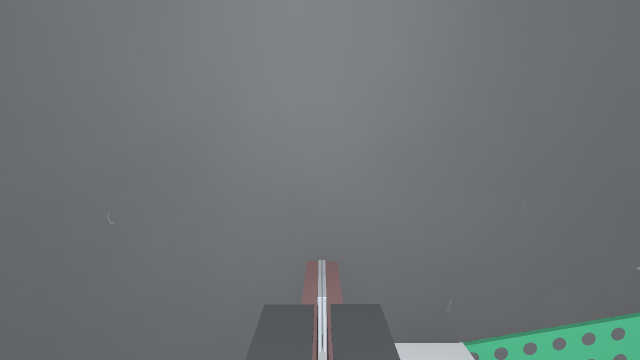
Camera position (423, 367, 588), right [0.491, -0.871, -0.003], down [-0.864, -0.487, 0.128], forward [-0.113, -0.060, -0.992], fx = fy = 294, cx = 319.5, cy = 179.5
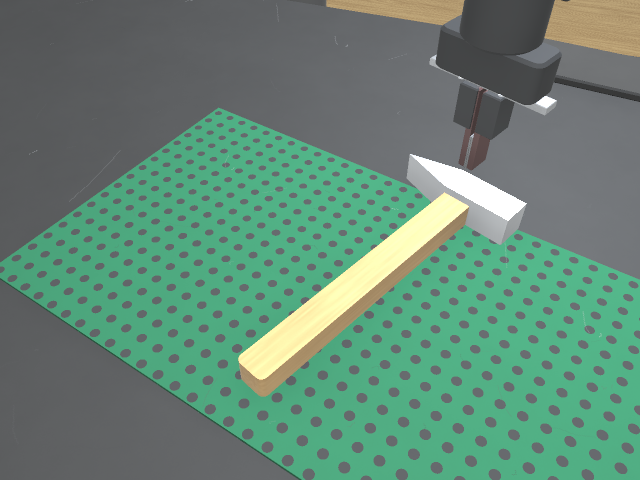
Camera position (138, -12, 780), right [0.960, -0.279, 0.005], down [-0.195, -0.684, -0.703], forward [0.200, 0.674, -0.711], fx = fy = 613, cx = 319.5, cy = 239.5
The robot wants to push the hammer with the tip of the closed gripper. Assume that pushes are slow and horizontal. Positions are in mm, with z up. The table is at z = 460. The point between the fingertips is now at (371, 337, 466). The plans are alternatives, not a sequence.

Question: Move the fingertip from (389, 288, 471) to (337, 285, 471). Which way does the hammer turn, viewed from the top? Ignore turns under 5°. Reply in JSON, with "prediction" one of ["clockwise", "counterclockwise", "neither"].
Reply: {"prediction": "neither"}

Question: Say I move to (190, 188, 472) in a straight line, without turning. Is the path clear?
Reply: No.

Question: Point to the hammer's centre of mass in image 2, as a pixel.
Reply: (457, 209)
